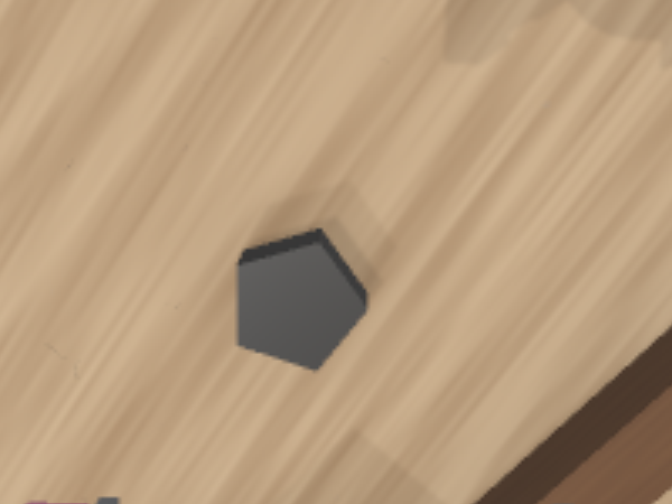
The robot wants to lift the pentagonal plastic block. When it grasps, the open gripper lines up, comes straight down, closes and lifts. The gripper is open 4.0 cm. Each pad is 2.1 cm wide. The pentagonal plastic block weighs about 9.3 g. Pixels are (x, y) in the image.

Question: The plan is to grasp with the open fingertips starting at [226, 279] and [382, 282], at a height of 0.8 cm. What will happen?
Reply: It's held firmly, and lifts cleanly.
